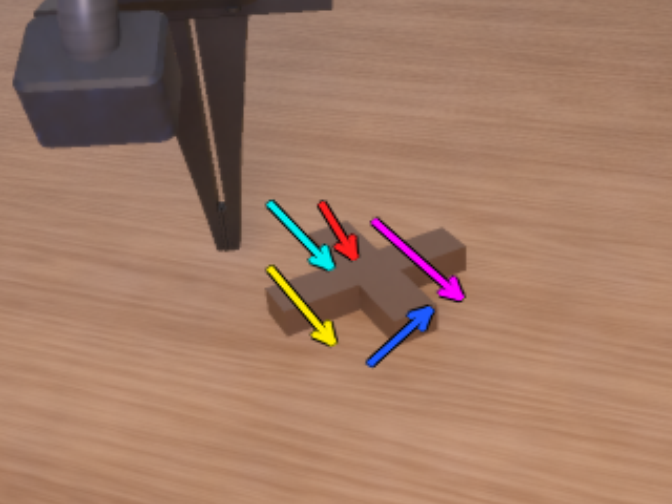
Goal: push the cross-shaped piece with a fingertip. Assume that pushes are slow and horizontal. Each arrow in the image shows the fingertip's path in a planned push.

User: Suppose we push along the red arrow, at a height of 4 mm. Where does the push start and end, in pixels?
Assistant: From (322, 204) to (353, 256)

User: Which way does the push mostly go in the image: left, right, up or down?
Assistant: down

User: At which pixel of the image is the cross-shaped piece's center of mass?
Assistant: (369, 278)

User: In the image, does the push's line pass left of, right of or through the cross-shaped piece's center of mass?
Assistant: Through it

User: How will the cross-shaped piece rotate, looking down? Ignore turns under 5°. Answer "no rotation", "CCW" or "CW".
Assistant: no rotation
